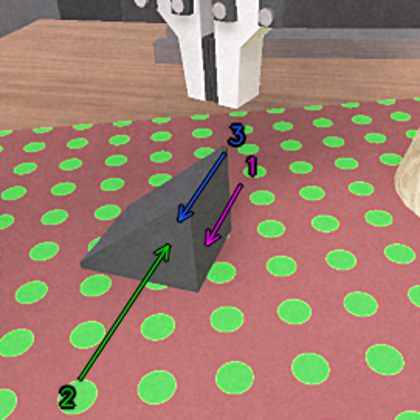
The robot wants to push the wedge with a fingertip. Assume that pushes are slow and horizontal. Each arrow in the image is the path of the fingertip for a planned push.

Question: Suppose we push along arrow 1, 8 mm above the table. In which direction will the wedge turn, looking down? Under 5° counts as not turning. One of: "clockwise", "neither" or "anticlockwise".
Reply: clockwise

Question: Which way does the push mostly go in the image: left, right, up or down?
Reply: down

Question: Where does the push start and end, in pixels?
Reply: From (240, 185) to (207, 244)
